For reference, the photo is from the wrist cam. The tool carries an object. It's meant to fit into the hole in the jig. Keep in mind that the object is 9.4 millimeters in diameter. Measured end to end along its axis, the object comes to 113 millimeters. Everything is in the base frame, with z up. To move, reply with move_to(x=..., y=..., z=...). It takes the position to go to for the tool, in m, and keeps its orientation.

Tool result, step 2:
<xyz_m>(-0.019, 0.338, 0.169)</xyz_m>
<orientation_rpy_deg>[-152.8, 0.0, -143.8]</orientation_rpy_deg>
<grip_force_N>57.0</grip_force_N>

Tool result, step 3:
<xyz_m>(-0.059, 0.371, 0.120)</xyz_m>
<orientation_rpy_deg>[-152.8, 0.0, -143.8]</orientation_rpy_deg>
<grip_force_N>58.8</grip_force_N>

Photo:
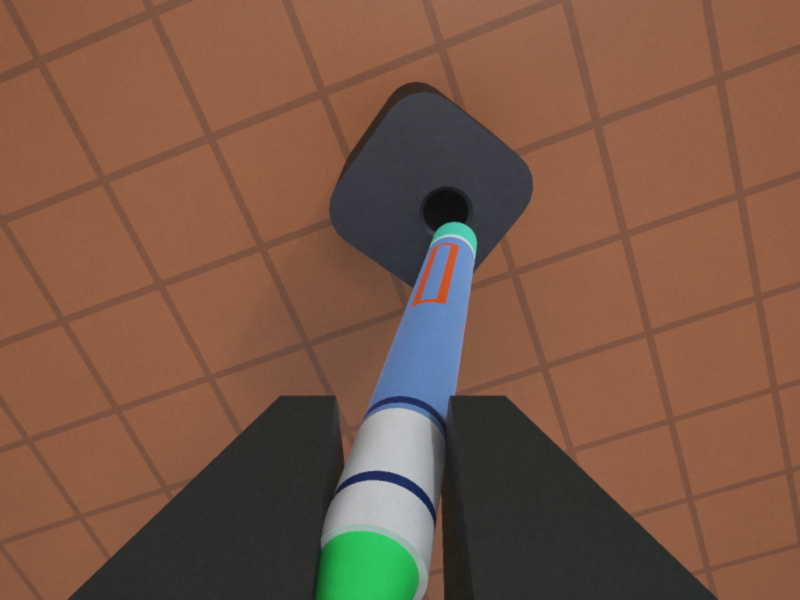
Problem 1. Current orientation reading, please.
[-152.8, 0.0, -143.8]
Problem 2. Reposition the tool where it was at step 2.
move_to(x=-0.019, y=0.338, z=0.169)
